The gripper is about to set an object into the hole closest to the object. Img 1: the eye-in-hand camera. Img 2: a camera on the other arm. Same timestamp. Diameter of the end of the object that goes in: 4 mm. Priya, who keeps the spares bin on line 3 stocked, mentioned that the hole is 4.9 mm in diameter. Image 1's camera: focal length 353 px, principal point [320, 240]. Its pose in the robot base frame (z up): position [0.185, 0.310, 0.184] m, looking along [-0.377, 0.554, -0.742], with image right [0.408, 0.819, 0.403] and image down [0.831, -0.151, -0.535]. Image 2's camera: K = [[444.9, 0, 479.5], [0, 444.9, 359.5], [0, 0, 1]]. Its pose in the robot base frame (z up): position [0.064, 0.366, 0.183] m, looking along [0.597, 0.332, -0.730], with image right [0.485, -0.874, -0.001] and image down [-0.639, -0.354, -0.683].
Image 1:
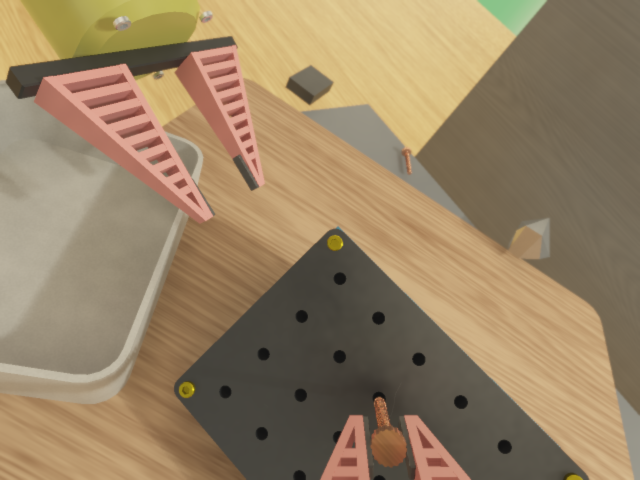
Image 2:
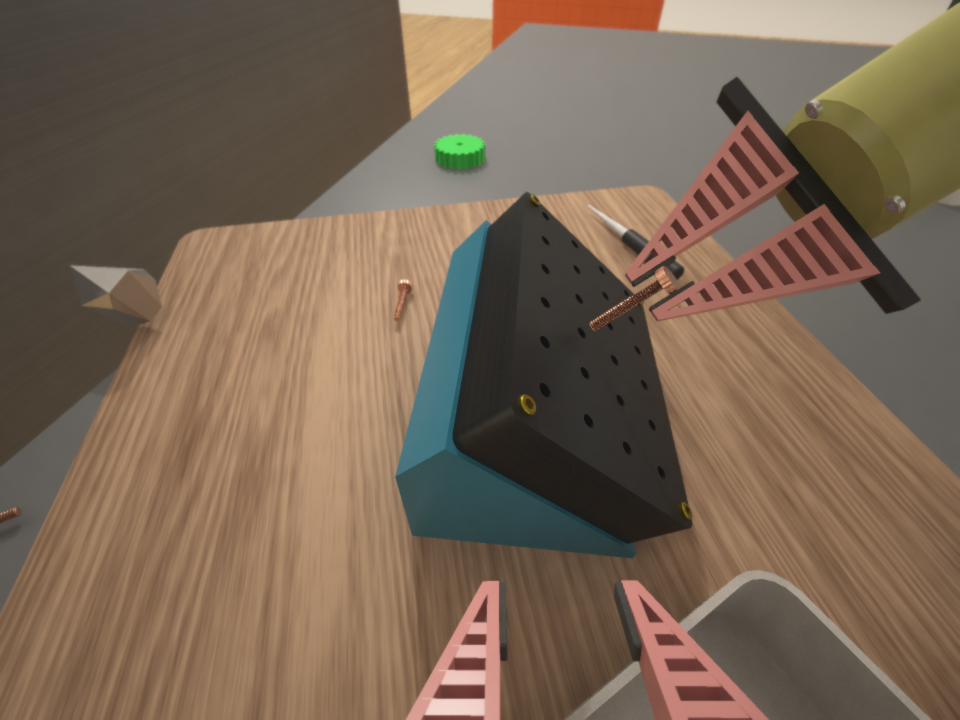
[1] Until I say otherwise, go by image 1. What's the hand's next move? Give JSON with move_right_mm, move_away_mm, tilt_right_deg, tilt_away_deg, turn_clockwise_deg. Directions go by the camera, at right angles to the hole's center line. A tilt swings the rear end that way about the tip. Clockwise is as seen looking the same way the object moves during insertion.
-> {"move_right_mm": 0.1, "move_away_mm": 0.3, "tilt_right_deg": 0, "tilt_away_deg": 0, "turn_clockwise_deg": 0}
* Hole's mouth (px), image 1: [379, 398]
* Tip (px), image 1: [379, 402]
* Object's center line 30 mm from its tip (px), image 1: [387, 443]
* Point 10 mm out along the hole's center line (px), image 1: [381, 408]
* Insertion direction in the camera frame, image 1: [0.09, 0.09, 0.99]
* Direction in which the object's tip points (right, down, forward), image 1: [0.09, 0.09, 0.99]
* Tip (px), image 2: [592, 326]
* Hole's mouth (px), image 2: [581, 332]
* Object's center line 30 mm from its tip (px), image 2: [663, 282]
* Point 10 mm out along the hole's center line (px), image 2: [603, 319]
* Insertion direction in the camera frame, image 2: [-0.66, 0.46, 0.59]
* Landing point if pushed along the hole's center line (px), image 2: [581, 333]
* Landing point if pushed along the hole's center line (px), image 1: [378, 397]

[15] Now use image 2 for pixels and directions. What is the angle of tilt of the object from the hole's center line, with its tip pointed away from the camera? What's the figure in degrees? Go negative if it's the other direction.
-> 0
